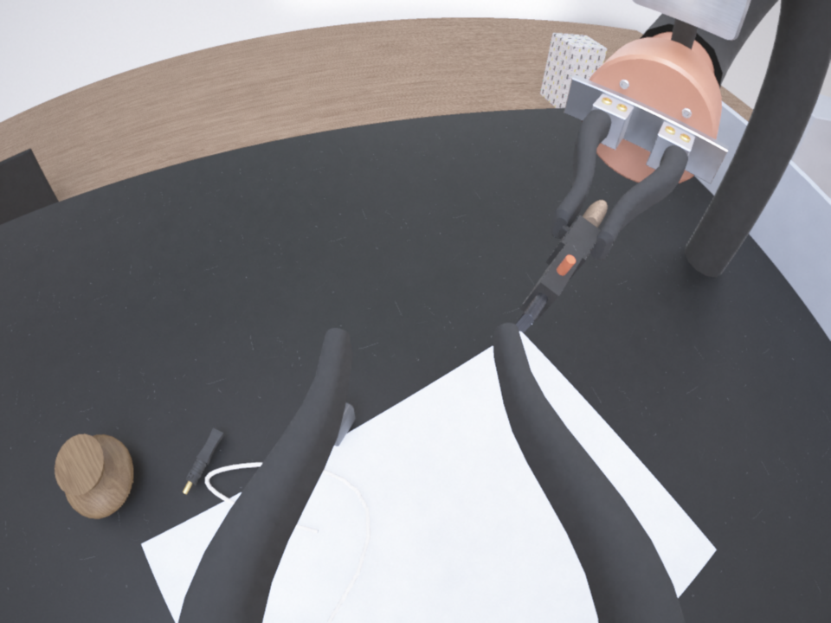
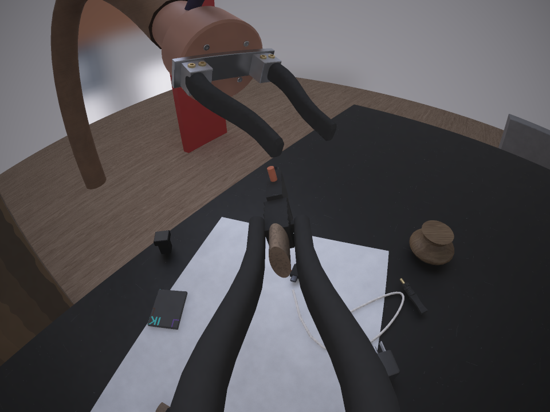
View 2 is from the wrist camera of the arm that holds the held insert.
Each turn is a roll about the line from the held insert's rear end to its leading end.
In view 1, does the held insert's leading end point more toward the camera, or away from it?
Toward
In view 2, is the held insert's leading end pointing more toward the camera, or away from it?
Away
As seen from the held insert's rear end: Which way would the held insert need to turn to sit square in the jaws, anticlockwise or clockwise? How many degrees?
Clockwise, 12°
